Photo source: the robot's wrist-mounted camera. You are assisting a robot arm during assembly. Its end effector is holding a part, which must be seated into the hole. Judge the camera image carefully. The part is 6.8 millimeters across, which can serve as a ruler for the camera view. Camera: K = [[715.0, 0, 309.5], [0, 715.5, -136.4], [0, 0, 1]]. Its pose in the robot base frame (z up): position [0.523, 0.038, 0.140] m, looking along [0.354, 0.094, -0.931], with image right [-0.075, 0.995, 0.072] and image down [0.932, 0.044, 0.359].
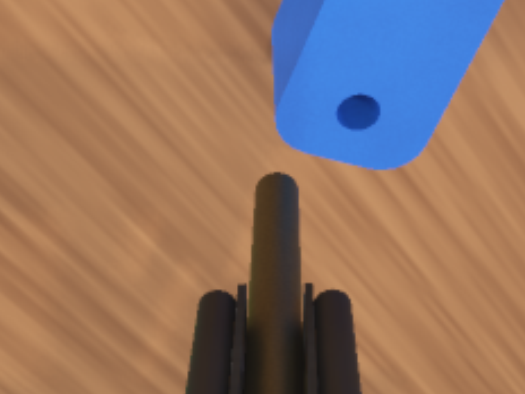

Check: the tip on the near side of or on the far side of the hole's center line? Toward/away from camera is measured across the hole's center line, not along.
Near side
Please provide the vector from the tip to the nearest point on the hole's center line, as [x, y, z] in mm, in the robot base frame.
[6.3, 16.9, 0.0]
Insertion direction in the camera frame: [-0.07, -0.36, 0.93]
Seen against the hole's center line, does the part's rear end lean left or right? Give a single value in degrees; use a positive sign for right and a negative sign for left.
-1
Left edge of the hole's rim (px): (336, 115)
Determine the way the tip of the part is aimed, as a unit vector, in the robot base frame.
[0.17, 0.05, -0.98]
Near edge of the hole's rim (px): (356, 94)
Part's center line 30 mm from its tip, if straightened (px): (284, 390)
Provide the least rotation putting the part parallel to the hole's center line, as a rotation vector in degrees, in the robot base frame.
[-3, 10, 0]
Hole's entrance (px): (358, 112)
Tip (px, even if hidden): (276, 189)
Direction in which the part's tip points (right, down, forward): [-0.03, -0.19, 0.98]
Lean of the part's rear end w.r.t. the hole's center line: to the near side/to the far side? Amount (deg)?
Near side, 10°
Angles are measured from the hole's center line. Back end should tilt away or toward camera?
away
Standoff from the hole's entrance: 25.4 mm
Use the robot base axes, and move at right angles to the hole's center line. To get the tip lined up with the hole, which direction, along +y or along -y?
+y
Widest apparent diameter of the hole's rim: 44 px
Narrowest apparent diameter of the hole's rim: 35 px
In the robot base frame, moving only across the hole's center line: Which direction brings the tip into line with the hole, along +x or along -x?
+x
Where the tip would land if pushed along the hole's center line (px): (273, 84)
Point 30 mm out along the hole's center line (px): (384, 244)
